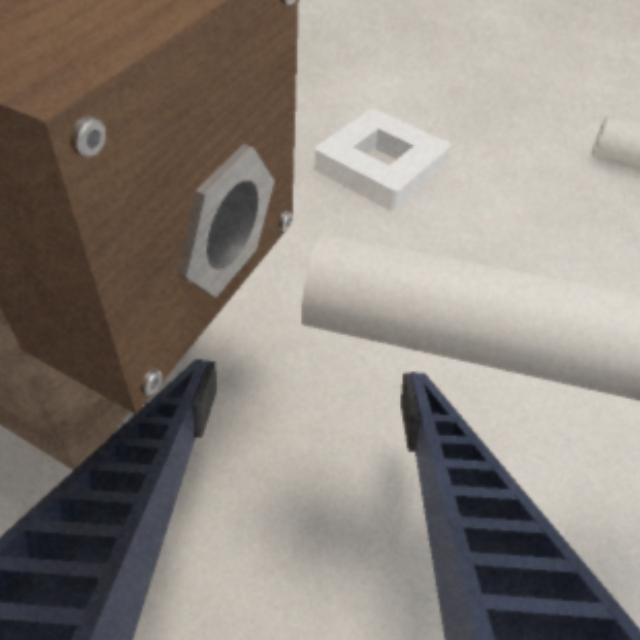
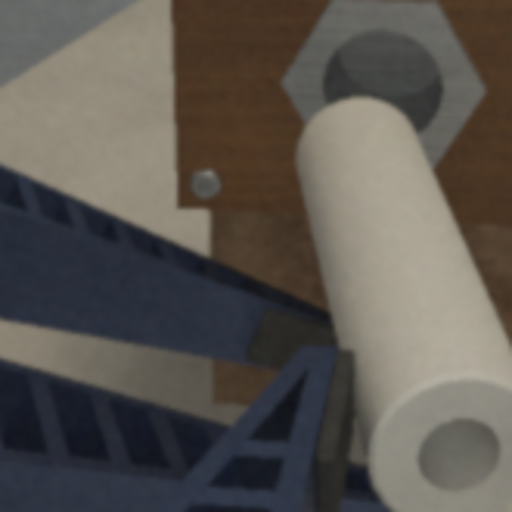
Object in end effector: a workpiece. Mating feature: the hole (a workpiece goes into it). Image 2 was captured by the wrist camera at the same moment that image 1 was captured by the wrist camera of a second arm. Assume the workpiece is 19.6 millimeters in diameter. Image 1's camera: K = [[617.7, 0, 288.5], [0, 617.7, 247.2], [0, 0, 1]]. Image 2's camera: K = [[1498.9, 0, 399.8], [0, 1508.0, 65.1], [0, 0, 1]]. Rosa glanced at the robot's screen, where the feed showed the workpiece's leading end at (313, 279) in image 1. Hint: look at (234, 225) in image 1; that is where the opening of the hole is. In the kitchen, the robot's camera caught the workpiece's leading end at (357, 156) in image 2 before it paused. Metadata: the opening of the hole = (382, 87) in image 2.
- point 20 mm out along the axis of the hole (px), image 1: (315, 258)
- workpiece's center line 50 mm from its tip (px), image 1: (564, 331)
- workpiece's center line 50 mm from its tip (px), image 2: (409, 307)
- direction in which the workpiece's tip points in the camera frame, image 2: [-0.16, -0.33, 0.93]
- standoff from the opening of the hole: 20.7 mm
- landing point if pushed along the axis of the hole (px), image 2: (369, 107)
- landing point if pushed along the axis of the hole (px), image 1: (229, 243)
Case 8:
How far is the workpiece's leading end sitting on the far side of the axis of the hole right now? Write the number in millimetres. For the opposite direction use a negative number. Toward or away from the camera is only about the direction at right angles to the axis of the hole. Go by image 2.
+4.2
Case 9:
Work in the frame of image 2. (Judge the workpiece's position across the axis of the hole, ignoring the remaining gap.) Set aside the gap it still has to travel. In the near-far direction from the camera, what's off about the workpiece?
It's too far from the camera.
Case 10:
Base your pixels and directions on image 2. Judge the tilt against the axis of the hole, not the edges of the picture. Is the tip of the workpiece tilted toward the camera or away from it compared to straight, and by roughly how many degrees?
Away from the camera, 3.7°
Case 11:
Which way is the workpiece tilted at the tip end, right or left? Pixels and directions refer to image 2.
Left
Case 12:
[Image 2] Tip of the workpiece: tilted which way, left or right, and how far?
12.7° to the left
